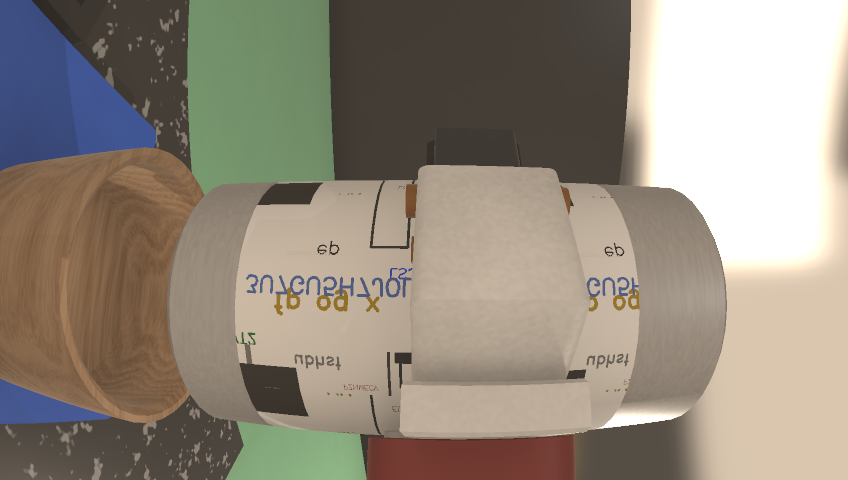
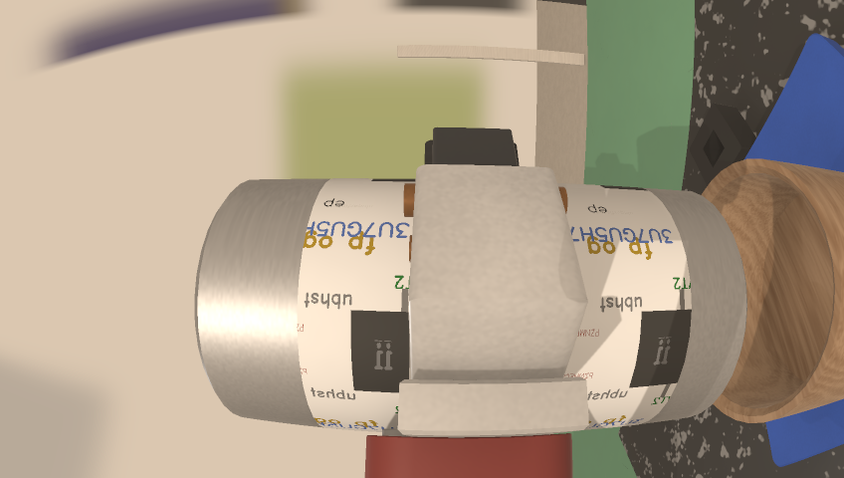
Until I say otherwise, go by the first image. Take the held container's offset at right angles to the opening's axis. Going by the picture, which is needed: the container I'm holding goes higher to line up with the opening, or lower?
higher
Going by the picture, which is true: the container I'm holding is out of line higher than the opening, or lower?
lower
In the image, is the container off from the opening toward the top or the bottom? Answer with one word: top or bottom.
bottom
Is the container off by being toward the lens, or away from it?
Toward the lens, 1 mm.
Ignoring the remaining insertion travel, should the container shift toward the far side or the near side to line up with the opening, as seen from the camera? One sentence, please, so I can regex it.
It should shift toward the far side.
